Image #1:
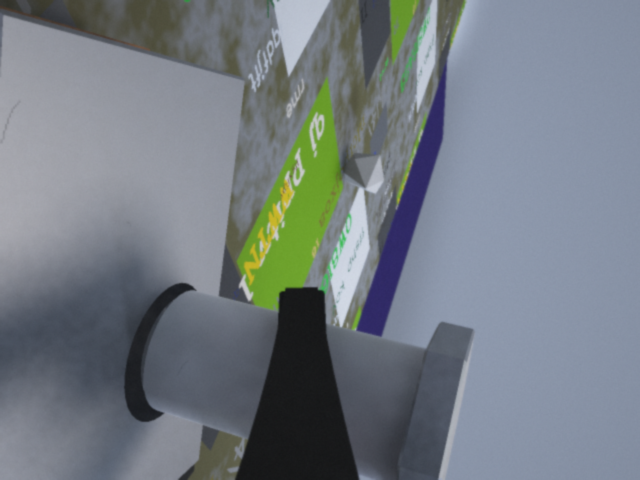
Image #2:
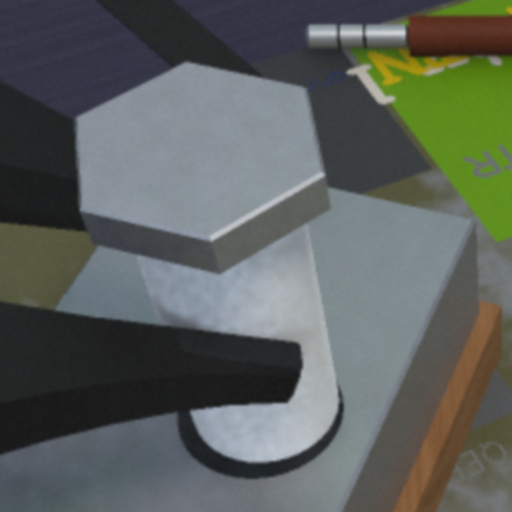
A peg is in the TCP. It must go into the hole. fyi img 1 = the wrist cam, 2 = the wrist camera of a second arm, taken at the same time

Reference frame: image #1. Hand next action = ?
It's lined up and straight, so guide it straight in.
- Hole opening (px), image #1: (168, 351)
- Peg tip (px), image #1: (171, 347)
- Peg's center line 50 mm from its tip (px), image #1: (388, 409)
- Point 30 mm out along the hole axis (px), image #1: (292, 387)
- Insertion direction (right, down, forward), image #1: [-0.94, -0.20, 0.29]
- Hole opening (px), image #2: (261, 411)
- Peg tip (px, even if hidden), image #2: (268, 410)
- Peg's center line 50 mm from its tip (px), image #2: (215, 211)
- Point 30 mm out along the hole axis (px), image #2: (231, 302)
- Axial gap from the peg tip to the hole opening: 0.02 cm
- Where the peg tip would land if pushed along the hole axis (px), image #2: (268, 410)
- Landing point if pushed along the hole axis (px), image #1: (171, 347)
